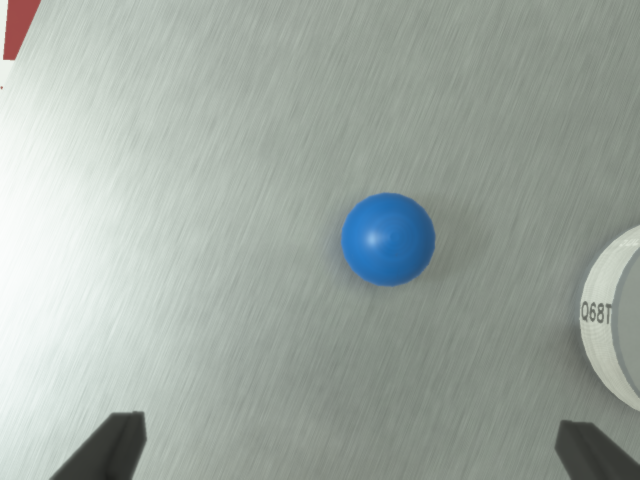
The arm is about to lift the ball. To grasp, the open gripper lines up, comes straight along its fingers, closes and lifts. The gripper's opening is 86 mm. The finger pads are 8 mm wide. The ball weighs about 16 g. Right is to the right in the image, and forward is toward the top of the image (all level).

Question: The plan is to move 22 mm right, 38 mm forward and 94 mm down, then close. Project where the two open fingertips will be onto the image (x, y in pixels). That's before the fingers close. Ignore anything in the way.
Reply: [278, 254] and [508, 260]

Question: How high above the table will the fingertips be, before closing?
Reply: 31 mm

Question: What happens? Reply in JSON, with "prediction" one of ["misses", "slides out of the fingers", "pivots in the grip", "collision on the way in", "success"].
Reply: {"prediction": "slides out of the fingers"}

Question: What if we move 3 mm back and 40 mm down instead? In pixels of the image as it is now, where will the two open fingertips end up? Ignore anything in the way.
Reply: [186, 397] and [495, 404]
